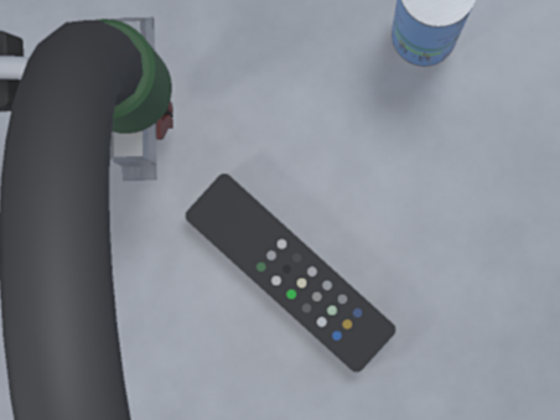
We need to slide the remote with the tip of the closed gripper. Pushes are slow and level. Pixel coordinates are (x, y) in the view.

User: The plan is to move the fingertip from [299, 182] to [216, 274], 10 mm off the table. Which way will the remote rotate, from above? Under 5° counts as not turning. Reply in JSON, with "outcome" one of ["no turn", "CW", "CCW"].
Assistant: {"outcome": "CCW"}
